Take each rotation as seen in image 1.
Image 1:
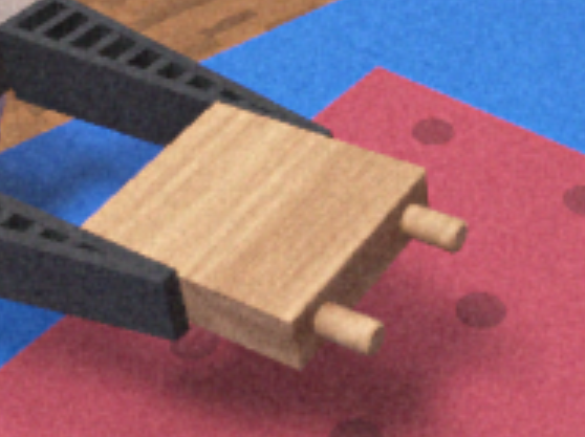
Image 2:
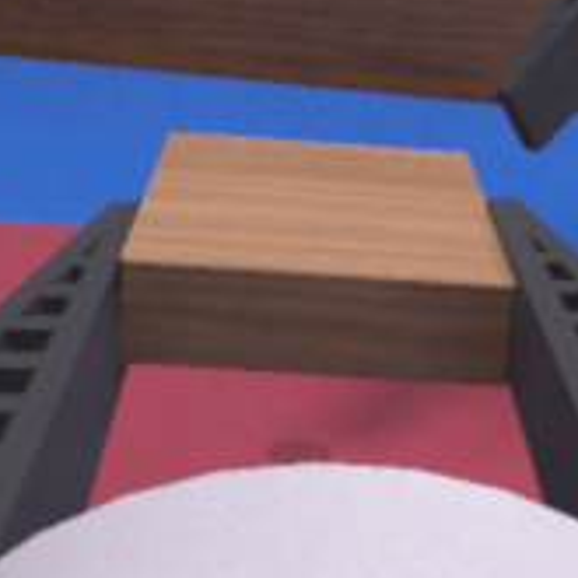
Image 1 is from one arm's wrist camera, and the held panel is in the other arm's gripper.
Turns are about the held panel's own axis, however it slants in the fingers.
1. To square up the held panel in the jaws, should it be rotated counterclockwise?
No

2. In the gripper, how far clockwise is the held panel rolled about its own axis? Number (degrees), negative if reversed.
-4.5
